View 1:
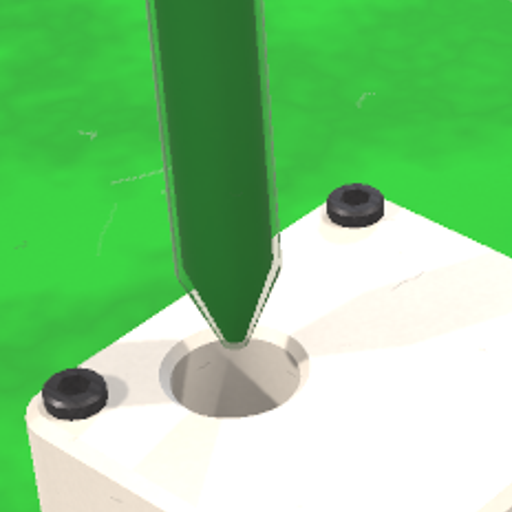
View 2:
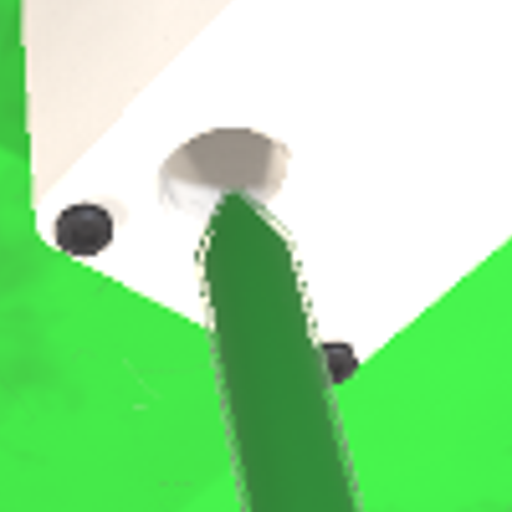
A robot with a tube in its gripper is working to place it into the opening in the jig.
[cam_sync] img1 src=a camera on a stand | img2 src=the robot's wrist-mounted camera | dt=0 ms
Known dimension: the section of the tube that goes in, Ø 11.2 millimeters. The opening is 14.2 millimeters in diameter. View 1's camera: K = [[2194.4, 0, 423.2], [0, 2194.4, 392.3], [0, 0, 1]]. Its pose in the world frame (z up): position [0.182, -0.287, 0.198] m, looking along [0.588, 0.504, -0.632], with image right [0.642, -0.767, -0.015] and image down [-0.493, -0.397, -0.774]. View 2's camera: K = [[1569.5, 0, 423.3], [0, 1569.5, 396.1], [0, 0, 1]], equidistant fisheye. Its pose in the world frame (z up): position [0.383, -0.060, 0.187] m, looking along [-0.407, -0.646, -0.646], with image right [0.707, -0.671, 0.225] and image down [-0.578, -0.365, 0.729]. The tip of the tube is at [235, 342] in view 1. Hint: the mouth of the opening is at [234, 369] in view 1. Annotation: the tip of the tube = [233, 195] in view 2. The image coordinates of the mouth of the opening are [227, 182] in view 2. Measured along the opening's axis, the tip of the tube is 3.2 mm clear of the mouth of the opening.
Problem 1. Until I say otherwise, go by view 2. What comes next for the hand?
It's lined up and straight, so slide it straight in.
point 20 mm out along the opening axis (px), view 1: [221, 217]
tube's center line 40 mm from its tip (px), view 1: [205, 14]
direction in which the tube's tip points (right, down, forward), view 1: [0.02, 0.77, 0.63]
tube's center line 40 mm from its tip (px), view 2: [292, 465]
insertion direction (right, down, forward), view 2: [-0.22, -0.73, 0.65]
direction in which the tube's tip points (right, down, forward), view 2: [-0.22, -0.73, 0.65]
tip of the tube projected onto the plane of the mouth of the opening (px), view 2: [229, 177]
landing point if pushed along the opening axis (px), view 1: [237, 365]
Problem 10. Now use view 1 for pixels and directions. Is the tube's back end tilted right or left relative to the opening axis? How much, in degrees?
left, 0.1°
